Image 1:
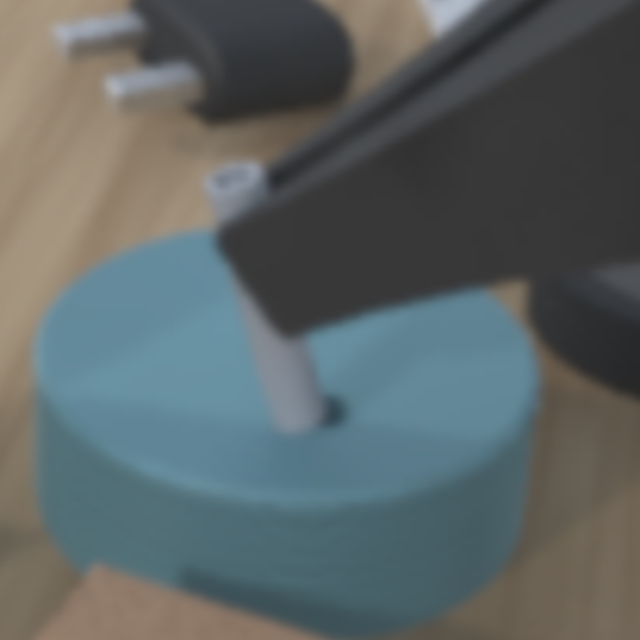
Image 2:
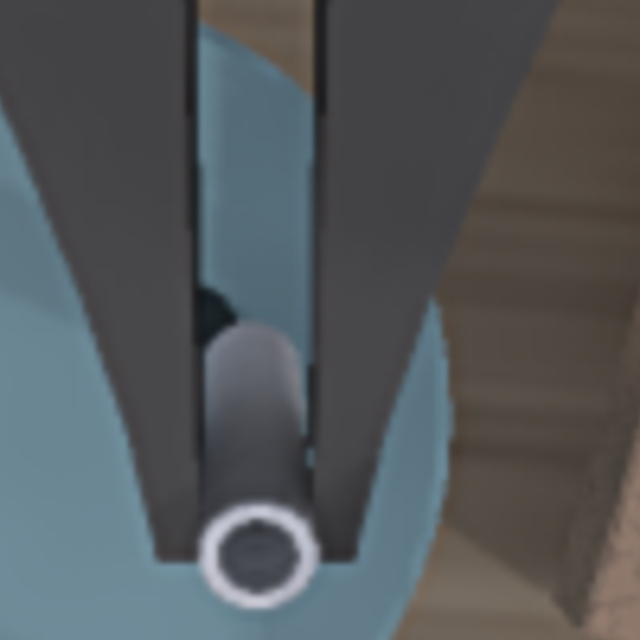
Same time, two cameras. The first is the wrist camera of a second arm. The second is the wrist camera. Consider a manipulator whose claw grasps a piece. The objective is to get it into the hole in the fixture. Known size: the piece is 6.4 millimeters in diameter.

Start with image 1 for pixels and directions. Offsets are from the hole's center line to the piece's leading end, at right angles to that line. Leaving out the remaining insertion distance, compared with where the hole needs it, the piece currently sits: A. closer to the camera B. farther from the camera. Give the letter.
A
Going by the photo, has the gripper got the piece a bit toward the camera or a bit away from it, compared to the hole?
A bit toward the camera, 4.0 mm.
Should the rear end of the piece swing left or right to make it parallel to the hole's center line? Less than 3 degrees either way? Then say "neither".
right
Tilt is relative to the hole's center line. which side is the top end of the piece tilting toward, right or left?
left
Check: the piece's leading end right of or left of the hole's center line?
left
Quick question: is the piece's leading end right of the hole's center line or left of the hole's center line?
left
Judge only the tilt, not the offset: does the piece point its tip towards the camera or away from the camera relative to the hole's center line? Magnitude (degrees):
1 degree towards
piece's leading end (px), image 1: (299, 415)
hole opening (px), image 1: (322, 410)
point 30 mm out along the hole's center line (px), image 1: (339, 180)
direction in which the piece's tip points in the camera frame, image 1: [0.28, 0.86, 0.42]
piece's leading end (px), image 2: (251, 368)
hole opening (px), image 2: (189, 332)
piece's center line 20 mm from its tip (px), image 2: (255, 480)
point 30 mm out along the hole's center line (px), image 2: (176, 351)
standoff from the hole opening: 1.7 mm
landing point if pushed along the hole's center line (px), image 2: (251, 366)
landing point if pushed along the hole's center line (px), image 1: (298, 427)
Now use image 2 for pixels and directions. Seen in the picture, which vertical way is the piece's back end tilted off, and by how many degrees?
Down, 16°
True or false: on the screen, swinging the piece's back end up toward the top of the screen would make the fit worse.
False
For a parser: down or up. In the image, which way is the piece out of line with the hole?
down
